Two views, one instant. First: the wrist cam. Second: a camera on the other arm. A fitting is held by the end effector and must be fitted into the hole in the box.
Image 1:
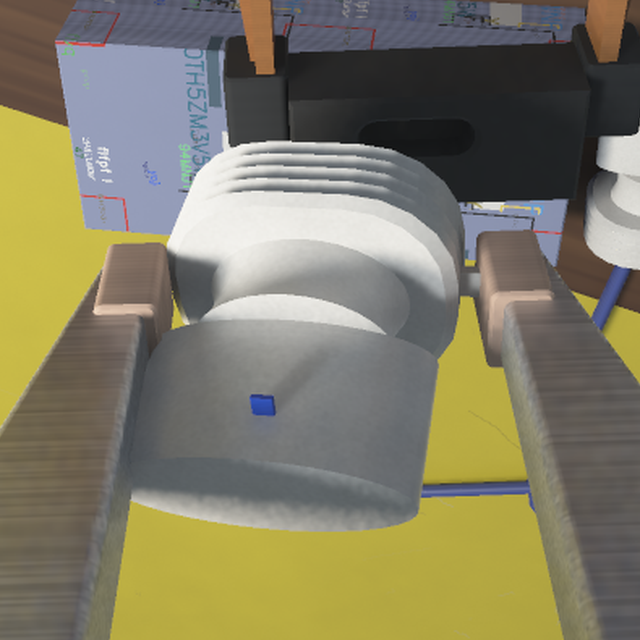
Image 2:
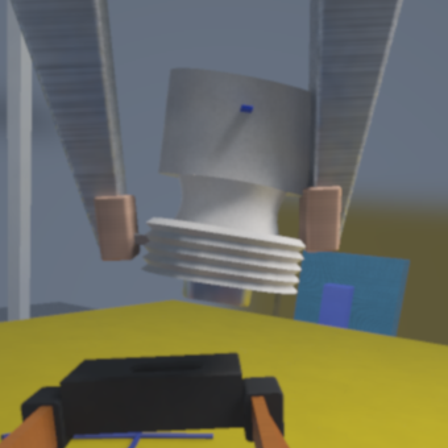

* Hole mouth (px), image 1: (416, 142)
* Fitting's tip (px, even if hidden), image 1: (331, 215)
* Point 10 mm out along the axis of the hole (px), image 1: (421, 177)
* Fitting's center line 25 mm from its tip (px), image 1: (302, 325)
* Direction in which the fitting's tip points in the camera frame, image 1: [0.18, -0.65, 0.74]
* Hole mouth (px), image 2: (167, 366)
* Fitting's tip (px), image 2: (215, 301)
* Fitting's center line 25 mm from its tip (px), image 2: (229, 208)
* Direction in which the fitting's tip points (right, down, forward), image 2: [-0.15, 0.97, 0.21]
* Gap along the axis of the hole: 18 mm
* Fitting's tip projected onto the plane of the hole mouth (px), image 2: (218, 363)
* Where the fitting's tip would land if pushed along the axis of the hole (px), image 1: (328, 148)
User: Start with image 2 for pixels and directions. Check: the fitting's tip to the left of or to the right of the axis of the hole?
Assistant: Right
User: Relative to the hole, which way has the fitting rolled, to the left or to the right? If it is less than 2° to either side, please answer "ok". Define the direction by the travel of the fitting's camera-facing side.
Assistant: Right
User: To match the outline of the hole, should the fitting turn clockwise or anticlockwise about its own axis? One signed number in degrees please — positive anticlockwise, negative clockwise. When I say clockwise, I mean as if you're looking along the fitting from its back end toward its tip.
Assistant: -3
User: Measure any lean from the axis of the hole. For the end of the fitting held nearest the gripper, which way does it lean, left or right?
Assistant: right
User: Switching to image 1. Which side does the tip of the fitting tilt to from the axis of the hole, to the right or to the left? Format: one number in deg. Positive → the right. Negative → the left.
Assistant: 11
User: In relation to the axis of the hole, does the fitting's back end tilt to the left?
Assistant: Yes
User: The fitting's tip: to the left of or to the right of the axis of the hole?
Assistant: Left
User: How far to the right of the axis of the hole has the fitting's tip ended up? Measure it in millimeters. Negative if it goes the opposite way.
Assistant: -15
